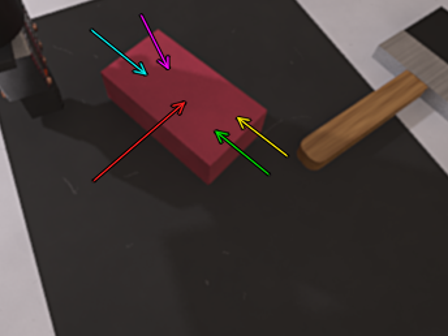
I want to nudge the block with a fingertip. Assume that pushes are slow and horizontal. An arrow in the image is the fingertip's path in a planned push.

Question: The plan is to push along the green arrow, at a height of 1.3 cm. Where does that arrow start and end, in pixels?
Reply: From [268, 174] to [216, 131]

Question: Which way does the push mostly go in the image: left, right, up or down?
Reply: left

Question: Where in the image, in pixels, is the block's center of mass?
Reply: [181, 103]

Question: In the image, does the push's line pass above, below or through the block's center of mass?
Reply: Through it

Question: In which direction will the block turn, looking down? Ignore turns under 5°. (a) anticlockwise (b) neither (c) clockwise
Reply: b
